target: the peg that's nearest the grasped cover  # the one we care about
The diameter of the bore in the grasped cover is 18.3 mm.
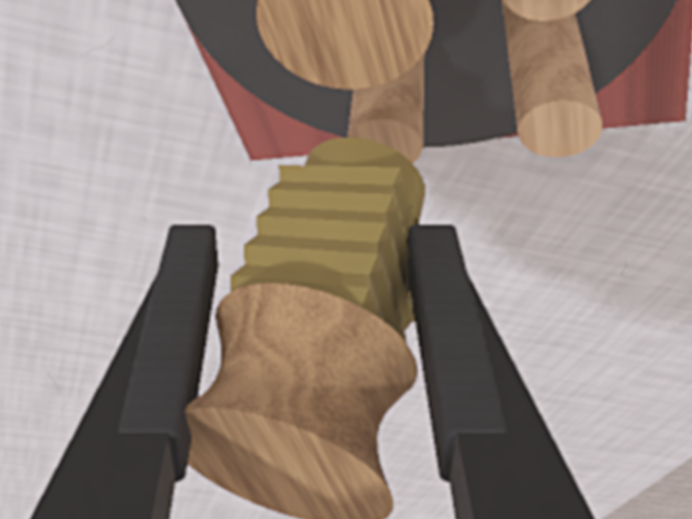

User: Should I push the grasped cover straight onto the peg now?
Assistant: No. Swing the grasped cover's rear end 9° right, pivoting on its leading end. Move the grasped cover 3.8 mm right and 11.7 mm farther from the camera. Then push it straight on.
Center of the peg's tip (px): (384,146)
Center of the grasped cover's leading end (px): (364,181)
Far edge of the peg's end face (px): (382,171)
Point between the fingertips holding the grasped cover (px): (312,246)
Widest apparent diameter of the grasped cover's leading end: 125 px
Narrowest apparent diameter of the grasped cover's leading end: 80 px
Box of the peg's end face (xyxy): [347, 119, 422, 171]
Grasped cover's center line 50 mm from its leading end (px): (292,415)
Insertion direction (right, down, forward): [0.13, -0.65, 0.75]
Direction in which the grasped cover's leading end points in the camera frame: [0.28, -0.63, 0.73]
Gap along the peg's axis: 21.6 mm
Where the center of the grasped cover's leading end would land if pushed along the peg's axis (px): (371,110)
